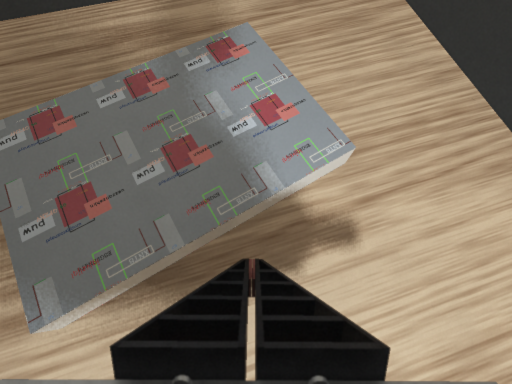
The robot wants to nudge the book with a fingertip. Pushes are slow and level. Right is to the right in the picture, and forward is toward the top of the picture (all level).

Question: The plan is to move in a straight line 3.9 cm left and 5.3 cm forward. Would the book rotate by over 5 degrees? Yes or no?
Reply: No
